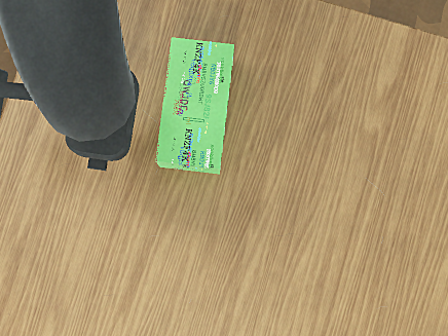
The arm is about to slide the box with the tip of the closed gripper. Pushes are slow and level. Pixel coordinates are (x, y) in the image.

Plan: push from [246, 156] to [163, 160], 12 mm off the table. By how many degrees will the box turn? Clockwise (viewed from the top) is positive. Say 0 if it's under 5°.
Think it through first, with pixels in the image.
In the image, it goes mostly left.
The center of mass is at [196, 107].
The push's line passes below the center of mass.
Pushing left, below the center of mass, turns it clockwise.
Answer: 45
